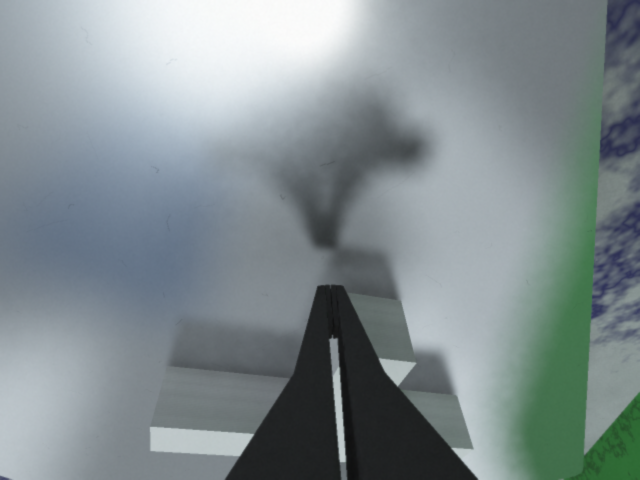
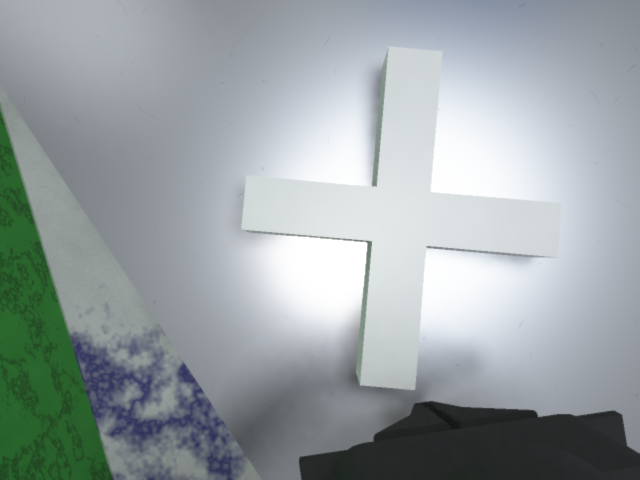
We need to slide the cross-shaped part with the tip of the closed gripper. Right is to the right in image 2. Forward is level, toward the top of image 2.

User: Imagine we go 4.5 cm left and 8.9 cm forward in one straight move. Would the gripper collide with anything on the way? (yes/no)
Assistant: yes
